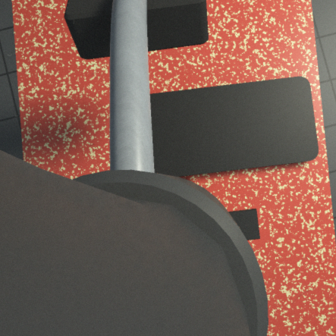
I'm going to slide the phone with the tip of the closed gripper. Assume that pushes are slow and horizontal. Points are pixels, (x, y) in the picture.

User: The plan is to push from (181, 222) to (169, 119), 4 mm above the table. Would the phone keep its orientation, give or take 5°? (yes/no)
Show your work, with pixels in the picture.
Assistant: In the picture, it goes mostly up.
The center of mass is at (225, 128).
The push's line passes left of the center of mass.
Pushing up, left of the center of mass, turns it clockwise.
Answer: no
